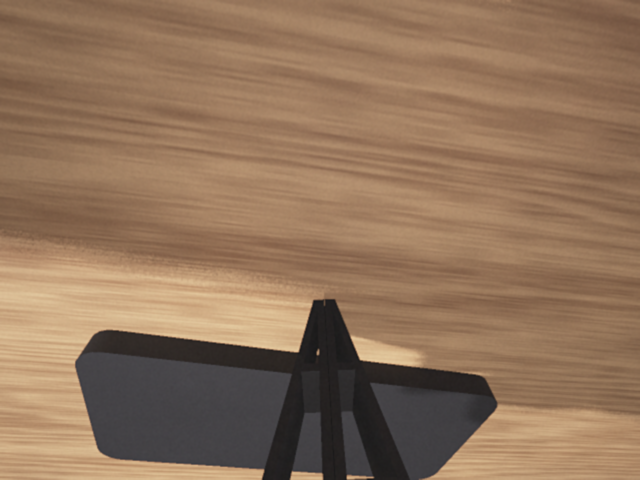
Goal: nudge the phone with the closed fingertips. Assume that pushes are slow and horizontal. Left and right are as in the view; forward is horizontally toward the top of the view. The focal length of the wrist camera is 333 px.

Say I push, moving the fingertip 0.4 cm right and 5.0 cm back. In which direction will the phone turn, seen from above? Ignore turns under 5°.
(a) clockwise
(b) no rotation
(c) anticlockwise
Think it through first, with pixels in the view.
The push goes from (324, 318) to (331, 402).
In the view, it goes mostly down.
The center of mass is at (291, 418).
The push's line passes right of the center of mass.
Pushing down, right of the center of mass, turns it clockwise.
Answer: a

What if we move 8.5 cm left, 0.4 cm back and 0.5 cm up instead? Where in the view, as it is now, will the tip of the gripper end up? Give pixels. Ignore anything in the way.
(60, 343)

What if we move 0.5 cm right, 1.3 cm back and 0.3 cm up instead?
(338, 350)

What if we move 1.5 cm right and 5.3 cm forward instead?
(387, 167)

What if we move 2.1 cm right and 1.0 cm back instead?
(383, 337)

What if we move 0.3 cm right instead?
(334, 318)
